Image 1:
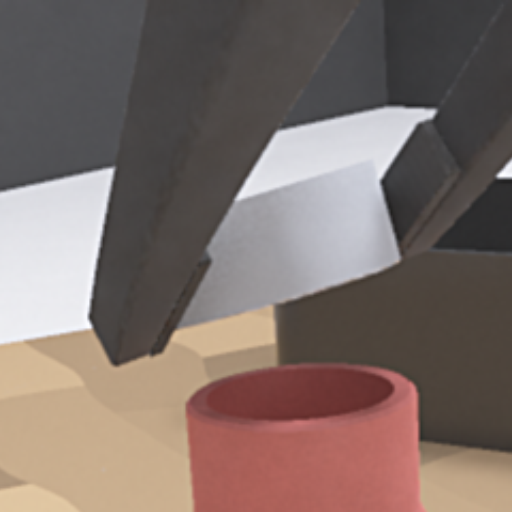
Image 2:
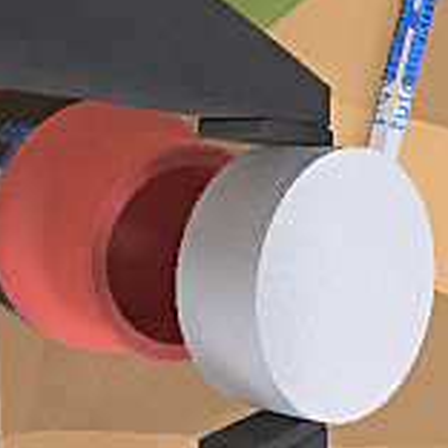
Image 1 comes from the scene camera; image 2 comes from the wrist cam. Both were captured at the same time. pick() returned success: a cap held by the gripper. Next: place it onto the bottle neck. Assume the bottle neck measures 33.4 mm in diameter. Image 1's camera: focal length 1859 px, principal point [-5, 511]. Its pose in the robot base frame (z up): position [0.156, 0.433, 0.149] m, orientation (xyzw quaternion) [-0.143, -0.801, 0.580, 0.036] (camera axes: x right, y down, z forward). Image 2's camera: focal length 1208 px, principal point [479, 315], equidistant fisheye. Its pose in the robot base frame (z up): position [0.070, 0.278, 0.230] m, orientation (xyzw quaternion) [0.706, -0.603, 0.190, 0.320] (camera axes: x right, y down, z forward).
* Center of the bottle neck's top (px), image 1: [299, 393]
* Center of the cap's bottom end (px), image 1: [274, 297]
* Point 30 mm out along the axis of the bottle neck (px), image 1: [287, 188]
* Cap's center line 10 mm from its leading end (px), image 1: [256, 231]
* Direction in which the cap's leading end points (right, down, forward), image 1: [0.29, 0.95, 0.12]
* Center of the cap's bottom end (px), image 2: [272, 276]
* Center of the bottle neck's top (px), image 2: [189, 256]
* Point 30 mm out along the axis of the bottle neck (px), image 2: [297, 298]
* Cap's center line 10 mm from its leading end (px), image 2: [324, 282]
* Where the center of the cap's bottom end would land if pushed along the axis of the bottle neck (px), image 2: [227, 259]
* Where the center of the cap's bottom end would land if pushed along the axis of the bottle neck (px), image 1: [279, 383]
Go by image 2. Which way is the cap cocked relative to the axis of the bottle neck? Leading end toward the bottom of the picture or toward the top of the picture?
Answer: Down
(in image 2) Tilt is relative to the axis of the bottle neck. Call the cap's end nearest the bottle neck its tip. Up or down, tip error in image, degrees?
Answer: Down 10°
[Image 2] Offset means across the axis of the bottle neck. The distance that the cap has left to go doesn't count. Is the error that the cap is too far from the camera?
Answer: Yes
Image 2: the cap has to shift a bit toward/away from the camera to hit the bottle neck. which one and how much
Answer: toward, 6.4 mm
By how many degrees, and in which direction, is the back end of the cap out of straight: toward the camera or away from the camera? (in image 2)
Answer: 12°, away from the camera
